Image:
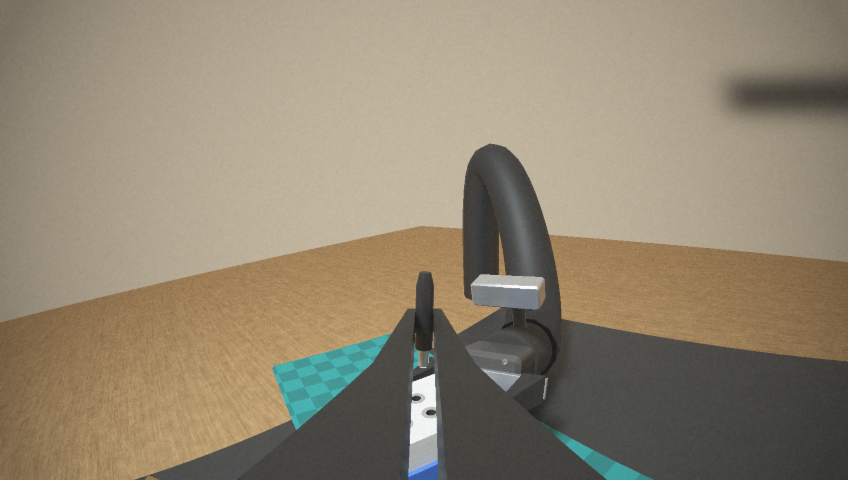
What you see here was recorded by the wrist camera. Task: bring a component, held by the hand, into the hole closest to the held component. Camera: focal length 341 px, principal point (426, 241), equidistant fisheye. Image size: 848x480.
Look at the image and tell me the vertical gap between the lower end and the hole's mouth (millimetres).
36.2

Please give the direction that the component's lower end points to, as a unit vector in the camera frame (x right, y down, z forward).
[-0.02, 0.99, 0.12]

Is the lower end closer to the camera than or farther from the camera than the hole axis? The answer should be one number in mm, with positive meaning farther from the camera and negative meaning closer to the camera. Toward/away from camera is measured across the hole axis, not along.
-4.7

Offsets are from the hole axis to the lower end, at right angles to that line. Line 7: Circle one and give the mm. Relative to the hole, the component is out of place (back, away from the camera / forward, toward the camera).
Forward, toward the camera, 4.7 mm

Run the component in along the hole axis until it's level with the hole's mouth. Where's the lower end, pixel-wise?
(427, 417)

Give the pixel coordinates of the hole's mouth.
(431, 412)

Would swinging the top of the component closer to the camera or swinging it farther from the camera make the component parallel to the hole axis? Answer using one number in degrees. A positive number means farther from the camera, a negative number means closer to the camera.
-3

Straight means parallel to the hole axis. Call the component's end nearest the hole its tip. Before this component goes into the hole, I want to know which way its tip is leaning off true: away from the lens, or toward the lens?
Toward the lens

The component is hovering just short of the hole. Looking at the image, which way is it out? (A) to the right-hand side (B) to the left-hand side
B

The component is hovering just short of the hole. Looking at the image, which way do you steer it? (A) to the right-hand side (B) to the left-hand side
A

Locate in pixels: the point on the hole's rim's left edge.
(425, 413)

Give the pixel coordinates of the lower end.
(423, 366)
